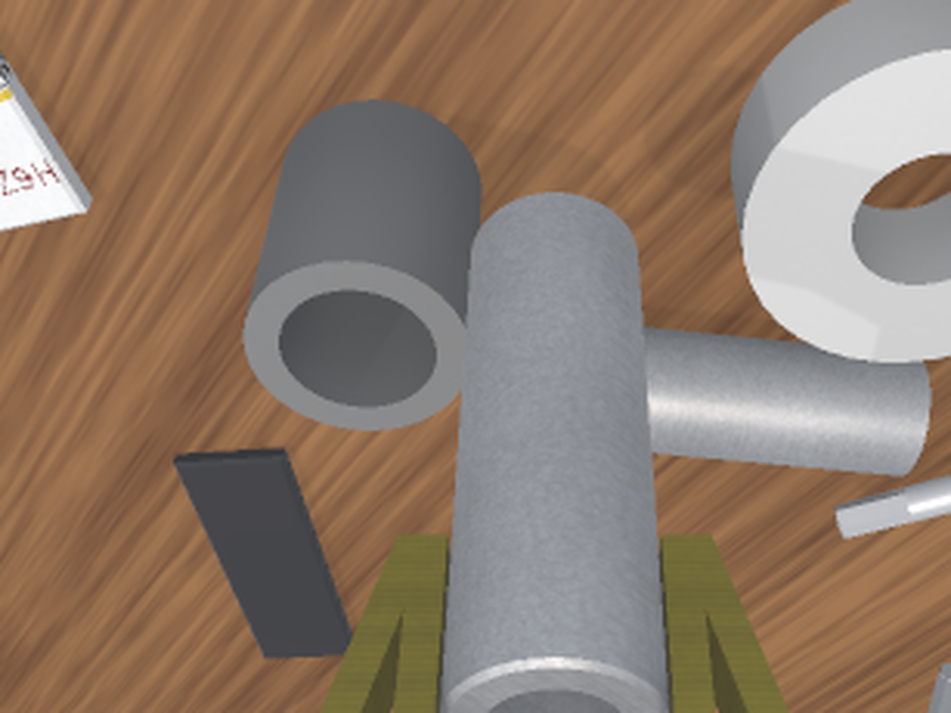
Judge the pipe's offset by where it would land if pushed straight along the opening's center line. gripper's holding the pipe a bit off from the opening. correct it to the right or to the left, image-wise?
to the left
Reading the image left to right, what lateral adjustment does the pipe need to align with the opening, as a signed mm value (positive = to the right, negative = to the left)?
-18.6 mm
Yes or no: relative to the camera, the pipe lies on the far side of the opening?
No
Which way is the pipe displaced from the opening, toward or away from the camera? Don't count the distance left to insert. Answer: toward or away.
toward
